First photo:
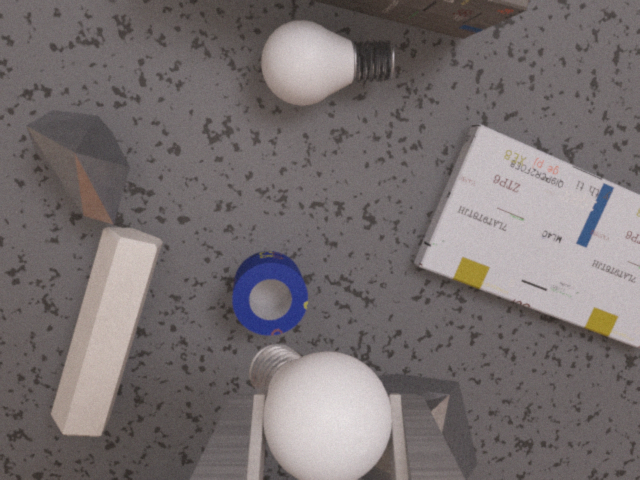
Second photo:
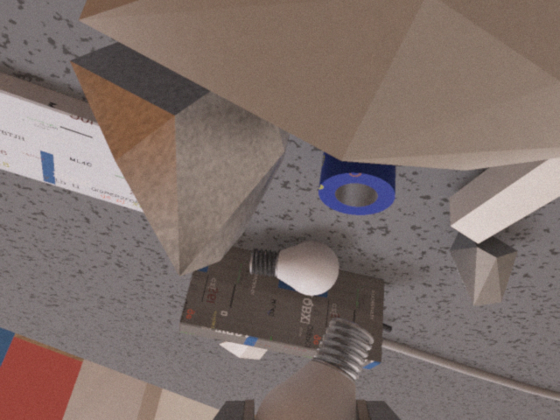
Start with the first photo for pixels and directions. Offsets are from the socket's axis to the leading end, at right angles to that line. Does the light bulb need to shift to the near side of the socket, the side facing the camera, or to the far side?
near

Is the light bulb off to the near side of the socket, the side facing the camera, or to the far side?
far

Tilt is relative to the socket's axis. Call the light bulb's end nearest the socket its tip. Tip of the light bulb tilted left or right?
Left

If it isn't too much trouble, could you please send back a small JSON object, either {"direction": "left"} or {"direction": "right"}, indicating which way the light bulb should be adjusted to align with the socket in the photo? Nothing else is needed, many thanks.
{"direction": "right"}

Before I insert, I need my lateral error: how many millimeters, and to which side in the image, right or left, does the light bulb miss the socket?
1.8 mm, left

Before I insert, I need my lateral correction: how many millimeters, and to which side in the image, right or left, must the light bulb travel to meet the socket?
1.8 mm, right
